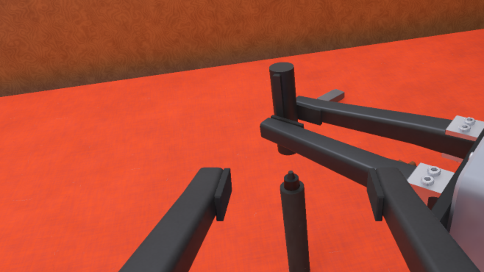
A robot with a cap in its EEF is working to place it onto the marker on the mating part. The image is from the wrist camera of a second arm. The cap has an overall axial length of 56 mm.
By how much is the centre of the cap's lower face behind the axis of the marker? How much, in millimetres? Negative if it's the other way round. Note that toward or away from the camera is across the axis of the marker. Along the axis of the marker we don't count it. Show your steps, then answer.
Lower end at x=288, y=149, marker at x=290, y=171
Gap along the axis ≈ 20.7 mm
Pushed straight on, it lands at x=291, y=175
Its miss has a component of 3.2 px toward the viewer
Scale that way ≈ 0.88 px/mm
Offset = 3.2 / 0.88 = 3.6 mm
Answer: -3.6

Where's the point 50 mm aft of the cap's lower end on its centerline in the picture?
x=282, y=76

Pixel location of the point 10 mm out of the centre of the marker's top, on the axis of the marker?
x=289, y=159

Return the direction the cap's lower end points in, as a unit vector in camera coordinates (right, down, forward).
[0.06, 0.80, 0.60]

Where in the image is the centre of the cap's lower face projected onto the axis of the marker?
x=288, y=146

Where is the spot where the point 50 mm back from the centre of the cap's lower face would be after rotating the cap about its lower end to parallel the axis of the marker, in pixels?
x=282, y=76
